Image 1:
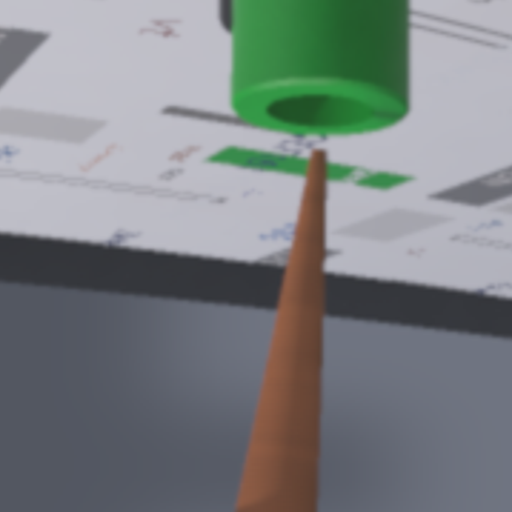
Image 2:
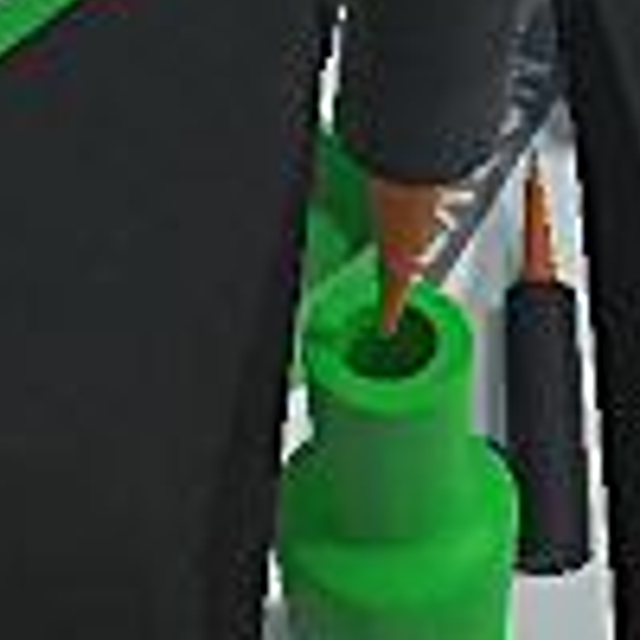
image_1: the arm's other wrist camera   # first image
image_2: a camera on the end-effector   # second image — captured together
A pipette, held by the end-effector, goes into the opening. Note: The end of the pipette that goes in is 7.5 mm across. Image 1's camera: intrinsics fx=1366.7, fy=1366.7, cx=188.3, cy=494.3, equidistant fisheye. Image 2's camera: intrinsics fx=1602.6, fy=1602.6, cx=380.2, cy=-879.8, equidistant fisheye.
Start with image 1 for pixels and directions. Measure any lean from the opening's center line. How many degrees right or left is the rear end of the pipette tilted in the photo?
5° left.
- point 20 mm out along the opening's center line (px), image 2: (382, 234)
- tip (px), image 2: (386, 328)
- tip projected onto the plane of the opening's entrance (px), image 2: (386, 348)
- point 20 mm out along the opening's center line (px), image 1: (315, 325)
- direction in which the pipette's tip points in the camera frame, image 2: [-0.07, 0.95, 0.30]
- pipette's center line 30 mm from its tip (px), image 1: (280, 480)
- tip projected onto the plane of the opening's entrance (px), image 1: (320, 108)
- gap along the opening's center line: 4.1 mm
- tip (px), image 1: (319, 150)
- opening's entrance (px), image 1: (320, 111)
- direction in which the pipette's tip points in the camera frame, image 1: [0.13, -0.99, 0.05]
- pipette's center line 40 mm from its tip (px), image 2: (422, 91)
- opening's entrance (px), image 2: (386, 340)
